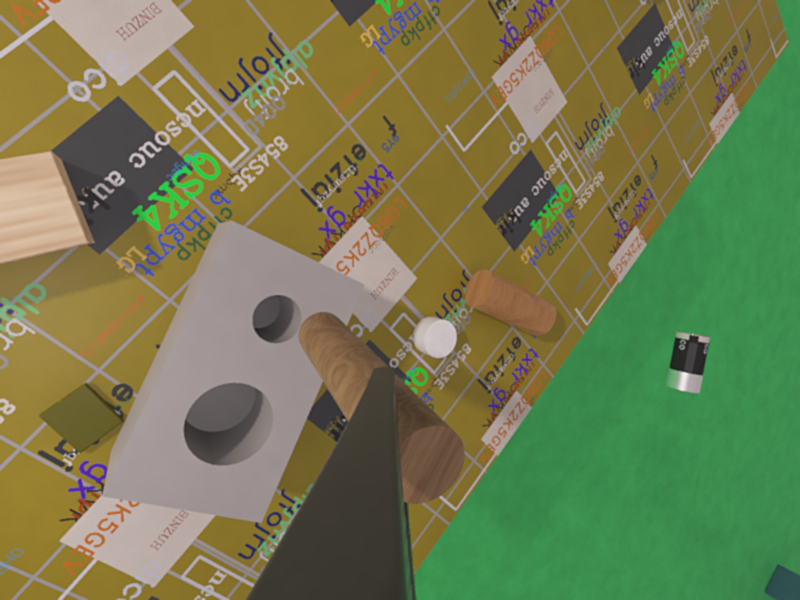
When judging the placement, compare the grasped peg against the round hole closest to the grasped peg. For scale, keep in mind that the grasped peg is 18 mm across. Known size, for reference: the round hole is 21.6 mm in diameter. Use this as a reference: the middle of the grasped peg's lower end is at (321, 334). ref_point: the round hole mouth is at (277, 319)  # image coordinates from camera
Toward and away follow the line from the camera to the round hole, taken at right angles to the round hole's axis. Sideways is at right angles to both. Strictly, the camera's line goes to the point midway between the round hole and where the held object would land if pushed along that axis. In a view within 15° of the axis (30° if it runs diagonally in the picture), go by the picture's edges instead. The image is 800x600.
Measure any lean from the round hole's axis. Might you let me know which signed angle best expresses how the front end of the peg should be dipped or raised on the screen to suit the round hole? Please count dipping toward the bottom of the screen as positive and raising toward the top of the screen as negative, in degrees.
+8°
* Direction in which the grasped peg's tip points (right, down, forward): [-0.39, -0.23, 0.89]
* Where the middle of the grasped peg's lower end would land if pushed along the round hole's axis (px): (297, 321)
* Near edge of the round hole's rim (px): (256, 306)
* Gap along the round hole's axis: 34 mm

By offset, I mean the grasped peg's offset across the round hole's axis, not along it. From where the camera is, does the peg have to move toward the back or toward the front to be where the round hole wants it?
front

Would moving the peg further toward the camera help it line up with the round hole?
Yes
